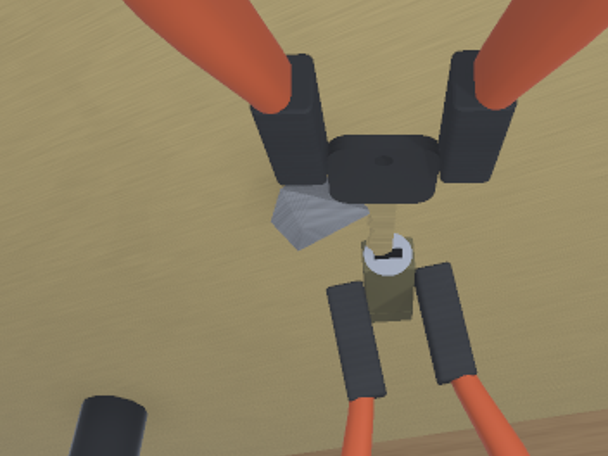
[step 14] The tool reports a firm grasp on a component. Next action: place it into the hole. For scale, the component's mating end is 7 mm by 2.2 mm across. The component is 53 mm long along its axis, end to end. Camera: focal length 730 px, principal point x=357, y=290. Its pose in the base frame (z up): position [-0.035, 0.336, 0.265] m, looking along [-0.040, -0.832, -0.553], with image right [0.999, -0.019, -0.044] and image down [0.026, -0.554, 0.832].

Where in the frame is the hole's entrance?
x=387, y=253
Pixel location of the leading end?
x=378, y=251
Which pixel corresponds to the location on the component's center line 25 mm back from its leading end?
x=380, y=207
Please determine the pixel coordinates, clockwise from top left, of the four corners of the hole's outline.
x=373, y=249, x=401, y=247, x=402, y=257, x=373, y=259
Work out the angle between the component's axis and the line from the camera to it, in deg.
24
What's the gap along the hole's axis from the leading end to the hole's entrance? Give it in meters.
0.0022 m
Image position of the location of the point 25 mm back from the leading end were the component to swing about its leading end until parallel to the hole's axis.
x=376, y=204
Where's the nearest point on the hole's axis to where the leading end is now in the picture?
x=387, y=250
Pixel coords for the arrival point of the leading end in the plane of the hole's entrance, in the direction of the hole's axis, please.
x=378, y=255
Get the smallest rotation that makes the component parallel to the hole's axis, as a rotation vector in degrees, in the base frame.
[-2, 0, 2]
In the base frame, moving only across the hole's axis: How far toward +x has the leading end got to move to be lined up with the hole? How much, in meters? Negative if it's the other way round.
0.0024
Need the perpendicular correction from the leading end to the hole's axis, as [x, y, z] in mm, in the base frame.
[2.4, 0.1, -0.4]
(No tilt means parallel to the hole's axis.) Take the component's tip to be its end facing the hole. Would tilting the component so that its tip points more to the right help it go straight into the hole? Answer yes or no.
yes
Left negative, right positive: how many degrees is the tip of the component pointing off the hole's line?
-2°
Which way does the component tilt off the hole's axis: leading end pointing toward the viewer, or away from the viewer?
away
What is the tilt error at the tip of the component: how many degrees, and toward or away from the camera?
2° away from the camera
